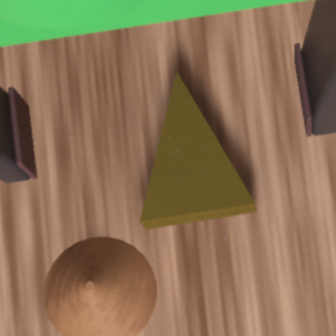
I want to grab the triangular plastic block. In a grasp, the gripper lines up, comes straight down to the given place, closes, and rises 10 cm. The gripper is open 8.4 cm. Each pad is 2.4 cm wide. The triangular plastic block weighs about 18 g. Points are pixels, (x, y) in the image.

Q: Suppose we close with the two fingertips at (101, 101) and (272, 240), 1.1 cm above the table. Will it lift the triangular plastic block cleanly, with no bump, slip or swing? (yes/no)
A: yes
